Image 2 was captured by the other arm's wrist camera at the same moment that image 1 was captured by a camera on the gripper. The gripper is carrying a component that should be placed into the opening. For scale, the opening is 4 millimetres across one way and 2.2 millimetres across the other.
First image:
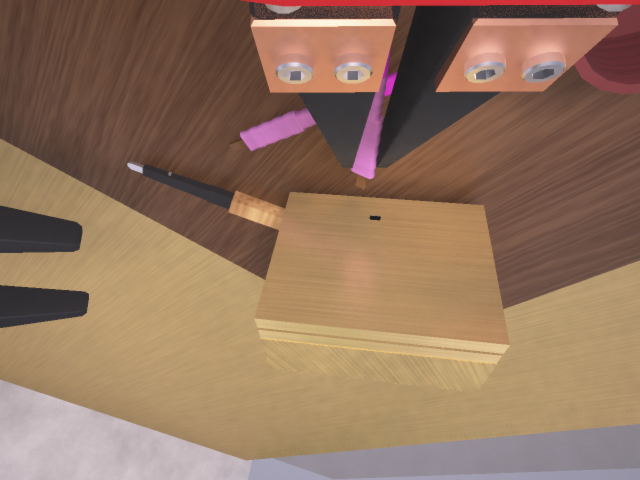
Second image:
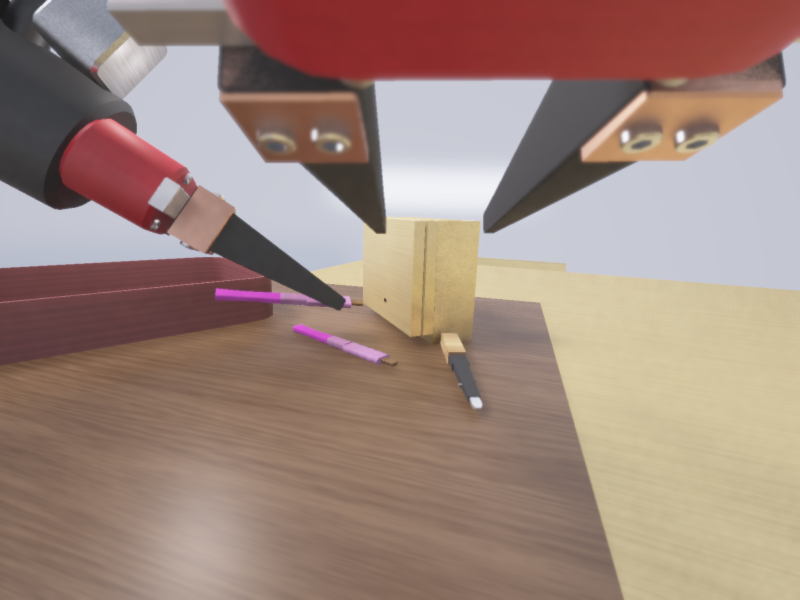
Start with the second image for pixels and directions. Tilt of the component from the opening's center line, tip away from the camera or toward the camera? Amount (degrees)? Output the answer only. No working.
1° toward
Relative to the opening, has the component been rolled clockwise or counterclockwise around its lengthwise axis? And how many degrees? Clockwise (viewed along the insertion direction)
Unclear from this view: probably between 43° clockwise and 7° clockwise. A closer look or another angle would help.
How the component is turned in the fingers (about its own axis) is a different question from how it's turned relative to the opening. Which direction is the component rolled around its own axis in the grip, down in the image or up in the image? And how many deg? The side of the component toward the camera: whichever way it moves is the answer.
Can't tell exactly from this view: probably between 23° down and 59° down. I'd look again from closer, or from another side.
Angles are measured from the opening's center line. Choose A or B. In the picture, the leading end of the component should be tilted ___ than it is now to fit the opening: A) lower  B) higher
B
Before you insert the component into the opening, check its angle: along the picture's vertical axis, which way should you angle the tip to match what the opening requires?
Up
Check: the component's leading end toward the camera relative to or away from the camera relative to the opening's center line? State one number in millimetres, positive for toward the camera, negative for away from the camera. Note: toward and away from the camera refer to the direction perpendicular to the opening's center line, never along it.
6.3
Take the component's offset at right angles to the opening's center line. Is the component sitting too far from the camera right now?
No
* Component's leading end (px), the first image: (360,186)
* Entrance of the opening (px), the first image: (375,217)
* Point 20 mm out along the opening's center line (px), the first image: (378,179)
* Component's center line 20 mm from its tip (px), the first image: (366,145)
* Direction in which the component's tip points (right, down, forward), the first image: [-0.01, 0.55, 0.83]
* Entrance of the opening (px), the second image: (385,300)
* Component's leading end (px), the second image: (362,303)
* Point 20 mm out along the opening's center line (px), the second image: (354,302)
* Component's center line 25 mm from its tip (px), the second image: (319,300)
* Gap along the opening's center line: 16.9 mm
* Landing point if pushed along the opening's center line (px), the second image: (389,301)
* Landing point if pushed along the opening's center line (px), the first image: (359,218)
